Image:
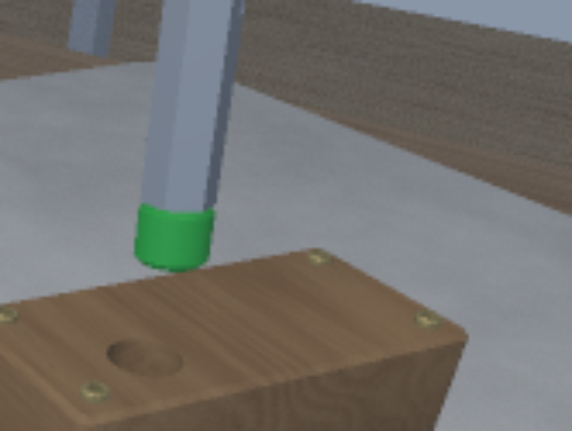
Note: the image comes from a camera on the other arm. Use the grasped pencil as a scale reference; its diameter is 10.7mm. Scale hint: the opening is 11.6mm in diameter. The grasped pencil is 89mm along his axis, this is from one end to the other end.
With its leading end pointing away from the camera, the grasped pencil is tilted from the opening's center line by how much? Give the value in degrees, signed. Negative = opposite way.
-6
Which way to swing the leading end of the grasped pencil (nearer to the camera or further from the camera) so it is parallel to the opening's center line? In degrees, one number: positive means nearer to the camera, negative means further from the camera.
-6
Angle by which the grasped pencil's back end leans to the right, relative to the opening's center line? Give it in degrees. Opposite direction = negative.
-4
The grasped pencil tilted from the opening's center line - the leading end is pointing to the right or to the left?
Right
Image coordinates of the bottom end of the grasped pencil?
[170, 262]
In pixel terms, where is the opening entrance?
[145, 357]
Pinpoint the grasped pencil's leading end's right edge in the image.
[200, 265]
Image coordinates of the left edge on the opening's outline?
[107, 350]
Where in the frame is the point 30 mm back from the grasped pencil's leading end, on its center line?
[198, 49]
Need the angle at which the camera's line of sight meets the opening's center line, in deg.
62°
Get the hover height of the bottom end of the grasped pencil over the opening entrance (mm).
16 mm
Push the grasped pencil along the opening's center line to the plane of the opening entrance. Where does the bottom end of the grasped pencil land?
[149, 358]
